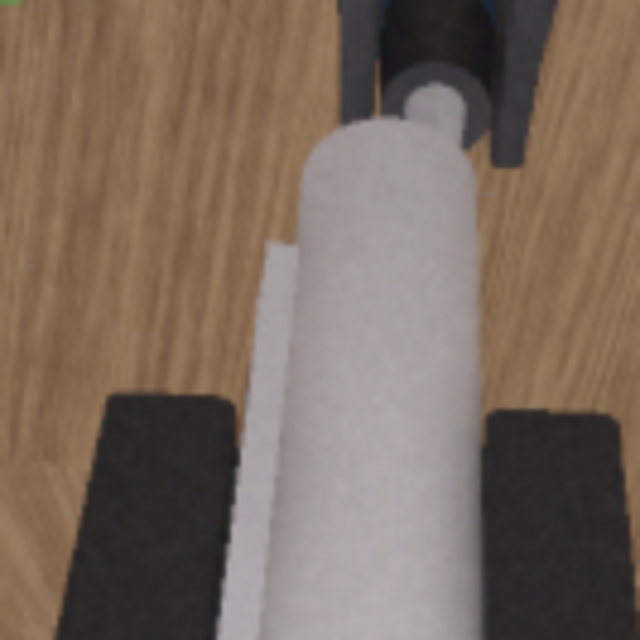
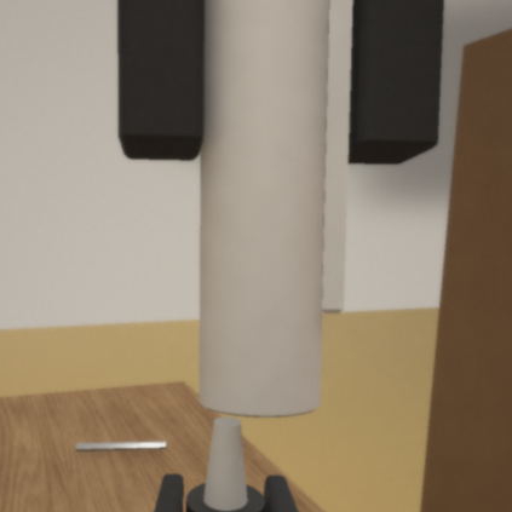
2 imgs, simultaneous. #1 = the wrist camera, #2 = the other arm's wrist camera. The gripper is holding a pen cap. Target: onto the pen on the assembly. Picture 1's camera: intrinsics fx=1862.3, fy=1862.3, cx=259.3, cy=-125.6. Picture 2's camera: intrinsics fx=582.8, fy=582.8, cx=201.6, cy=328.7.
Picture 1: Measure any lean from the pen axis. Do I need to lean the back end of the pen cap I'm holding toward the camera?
Yes.
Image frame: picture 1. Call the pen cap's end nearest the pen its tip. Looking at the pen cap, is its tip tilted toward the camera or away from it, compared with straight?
toward
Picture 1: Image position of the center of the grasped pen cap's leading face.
[389, 186]
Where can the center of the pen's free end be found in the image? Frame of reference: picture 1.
[434, 172]
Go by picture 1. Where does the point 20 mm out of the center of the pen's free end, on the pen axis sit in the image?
[433, 312]
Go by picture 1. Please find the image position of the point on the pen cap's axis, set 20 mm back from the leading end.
[381, 356]
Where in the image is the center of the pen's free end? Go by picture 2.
[227, 421]
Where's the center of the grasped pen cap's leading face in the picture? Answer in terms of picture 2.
[258, 403]
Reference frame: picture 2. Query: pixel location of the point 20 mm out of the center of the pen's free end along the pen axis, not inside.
[231, 259]
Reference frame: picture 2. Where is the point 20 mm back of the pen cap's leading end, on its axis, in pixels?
[261, 239]
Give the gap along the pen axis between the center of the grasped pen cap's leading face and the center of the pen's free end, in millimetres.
2.3
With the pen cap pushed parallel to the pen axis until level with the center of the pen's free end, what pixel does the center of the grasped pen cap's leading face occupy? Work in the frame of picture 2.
[258, 421]
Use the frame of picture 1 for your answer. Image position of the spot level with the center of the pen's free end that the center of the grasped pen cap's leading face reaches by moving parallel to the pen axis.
[389, 171]
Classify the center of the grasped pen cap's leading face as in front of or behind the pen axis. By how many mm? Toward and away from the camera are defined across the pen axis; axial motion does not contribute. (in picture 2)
0.6 mm behind
